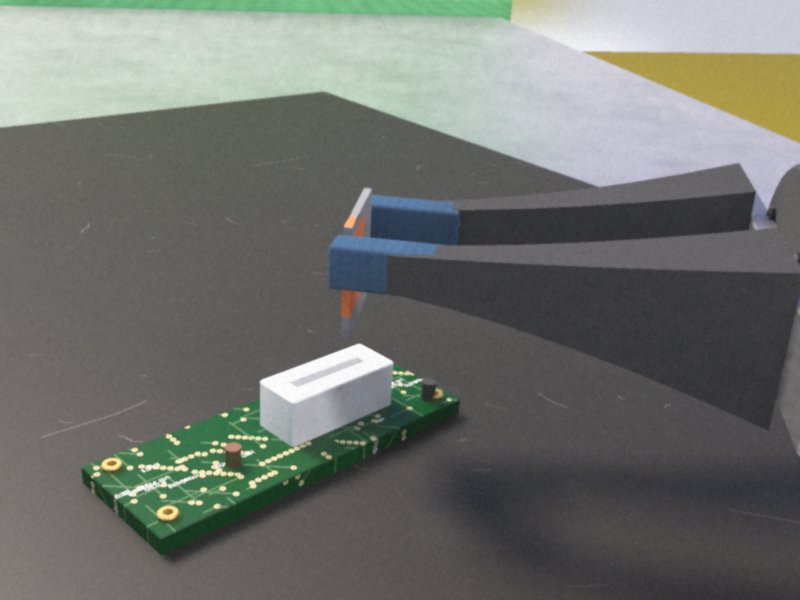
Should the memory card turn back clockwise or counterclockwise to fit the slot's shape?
clockwise
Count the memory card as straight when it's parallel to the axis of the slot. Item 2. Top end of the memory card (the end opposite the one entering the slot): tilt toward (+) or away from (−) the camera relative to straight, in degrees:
6°
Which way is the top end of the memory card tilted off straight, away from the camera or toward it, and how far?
Toward the camera, 6 degrees
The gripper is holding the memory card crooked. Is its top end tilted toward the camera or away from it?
toward
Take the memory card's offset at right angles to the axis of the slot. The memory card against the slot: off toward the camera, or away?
toward the camera
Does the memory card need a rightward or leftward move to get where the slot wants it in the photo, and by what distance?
Leftward, 6.4 mm
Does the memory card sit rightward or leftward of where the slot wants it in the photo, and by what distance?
Rightward, 6.4 mm
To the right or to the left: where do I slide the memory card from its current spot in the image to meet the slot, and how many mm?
To the left, 6.4 mm
